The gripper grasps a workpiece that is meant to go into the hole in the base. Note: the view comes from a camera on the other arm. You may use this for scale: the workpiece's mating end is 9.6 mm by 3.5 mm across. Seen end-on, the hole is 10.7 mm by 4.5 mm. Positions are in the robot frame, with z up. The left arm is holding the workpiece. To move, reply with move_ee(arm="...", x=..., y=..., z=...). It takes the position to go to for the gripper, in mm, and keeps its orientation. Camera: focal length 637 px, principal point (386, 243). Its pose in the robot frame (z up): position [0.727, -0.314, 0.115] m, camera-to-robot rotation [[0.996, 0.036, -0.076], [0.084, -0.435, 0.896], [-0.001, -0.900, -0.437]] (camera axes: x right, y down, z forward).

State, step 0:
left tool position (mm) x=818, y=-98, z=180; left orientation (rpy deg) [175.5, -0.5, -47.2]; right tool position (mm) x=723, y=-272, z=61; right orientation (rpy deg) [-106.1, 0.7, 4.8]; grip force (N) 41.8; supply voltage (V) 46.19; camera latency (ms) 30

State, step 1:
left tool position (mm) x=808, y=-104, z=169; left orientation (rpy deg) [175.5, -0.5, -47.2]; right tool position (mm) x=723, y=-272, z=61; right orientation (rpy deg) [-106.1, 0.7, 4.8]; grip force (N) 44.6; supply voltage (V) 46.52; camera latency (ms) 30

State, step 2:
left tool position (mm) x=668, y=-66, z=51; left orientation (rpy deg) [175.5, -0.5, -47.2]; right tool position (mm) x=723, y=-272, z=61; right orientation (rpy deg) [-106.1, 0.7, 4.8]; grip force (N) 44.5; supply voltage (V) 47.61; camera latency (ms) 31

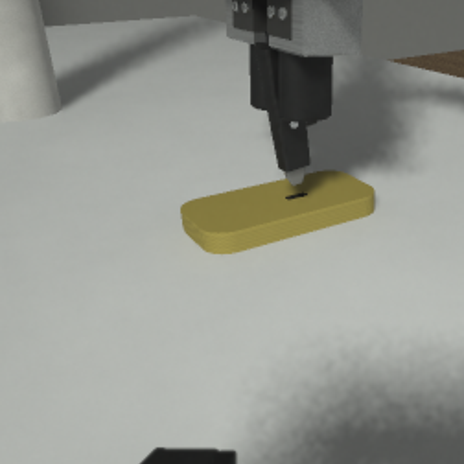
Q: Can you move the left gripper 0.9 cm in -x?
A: move_ee(arm="left", x=659, y=-66, z=51)

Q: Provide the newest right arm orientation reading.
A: [-106.1, 0.7, 4.8]
